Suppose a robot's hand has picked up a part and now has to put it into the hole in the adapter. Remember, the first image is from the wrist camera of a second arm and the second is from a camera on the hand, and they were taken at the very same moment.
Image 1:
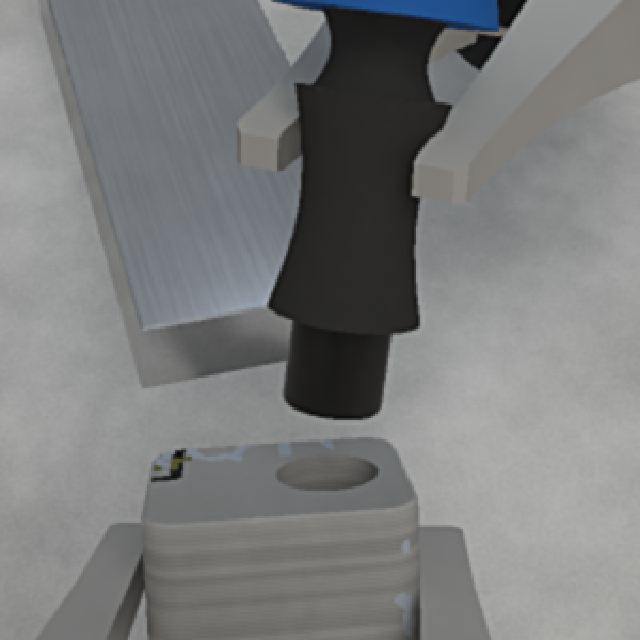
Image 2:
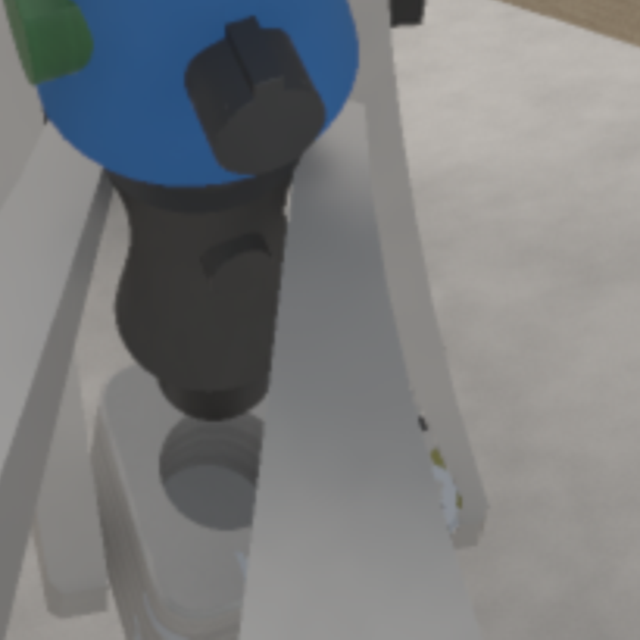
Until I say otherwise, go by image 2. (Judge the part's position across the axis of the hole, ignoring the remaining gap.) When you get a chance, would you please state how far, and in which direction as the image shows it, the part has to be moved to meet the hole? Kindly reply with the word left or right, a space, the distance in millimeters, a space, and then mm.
right 3.2 mm
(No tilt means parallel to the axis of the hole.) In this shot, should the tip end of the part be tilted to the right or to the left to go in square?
It should be tilted to the left.
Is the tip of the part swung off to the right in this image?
Yes.
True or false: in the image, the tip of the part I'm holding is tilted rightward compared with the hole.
True
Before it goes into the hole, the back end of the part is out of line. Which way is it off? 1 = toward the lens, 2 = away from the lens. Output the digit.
1
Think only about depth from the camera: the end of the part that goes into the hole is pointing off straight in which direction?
Away from the camera
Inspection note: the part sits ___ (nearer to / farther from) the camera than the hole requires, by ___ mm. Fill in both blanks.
Farther from, 4.3 mm
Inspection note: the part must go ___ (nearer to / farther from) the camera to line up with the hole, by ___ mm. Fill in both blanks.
Nearer to, 4.3 mm
